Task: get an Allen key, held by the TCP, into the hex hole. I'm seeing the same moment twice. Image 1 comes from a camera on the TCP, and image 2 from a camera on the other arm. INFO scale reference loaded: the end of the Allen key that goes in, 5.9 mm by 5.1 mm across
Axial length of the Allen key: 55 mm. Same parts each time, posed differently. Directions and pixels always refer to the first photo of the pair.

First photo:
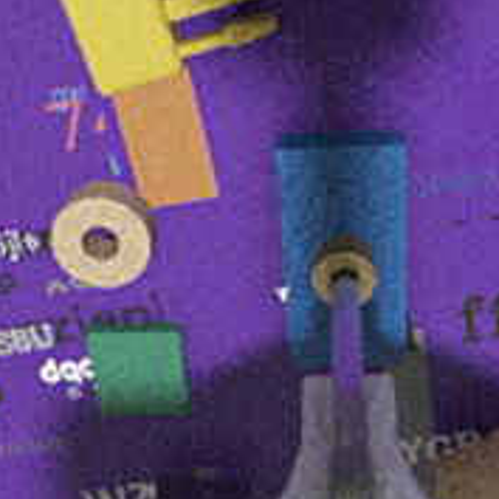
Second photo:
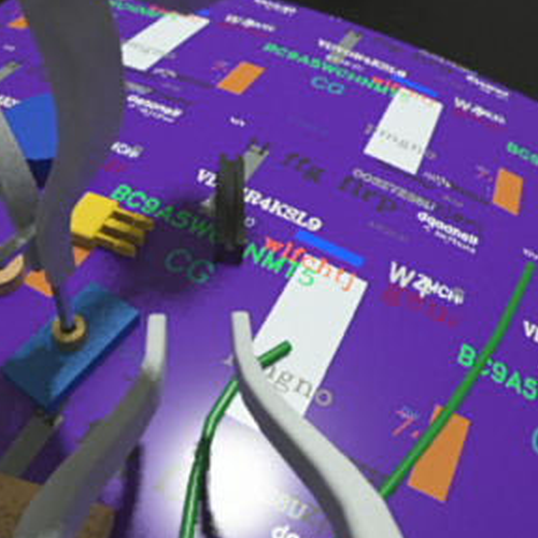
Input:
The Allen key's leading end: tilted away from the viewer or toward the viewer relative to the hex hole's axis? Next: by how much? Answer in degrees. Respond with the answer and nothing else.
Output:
0.0°

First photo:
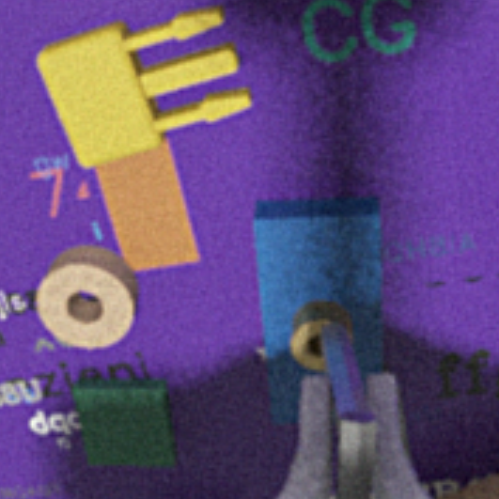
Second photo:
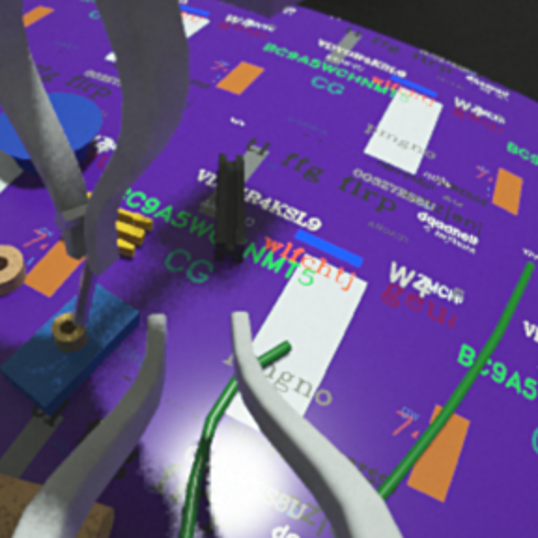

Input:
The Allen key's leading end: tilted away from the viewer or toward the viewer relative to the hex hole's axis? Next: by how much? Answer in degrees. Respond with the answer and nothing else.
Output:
18.4° away

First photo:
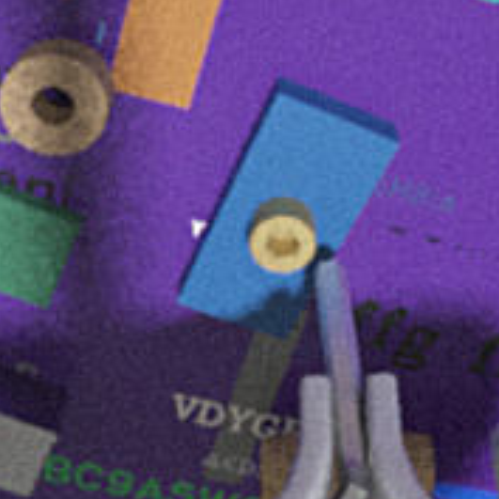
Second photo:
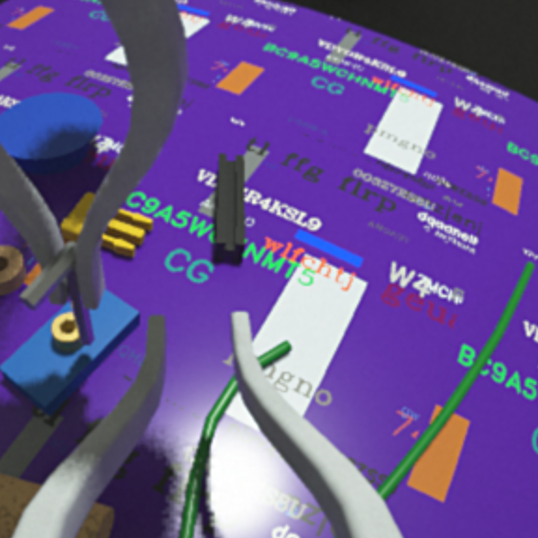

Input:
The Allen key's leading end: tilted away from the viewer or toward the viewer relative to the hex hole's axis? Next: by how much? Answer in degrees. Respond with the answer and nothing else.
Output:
5.0° toward
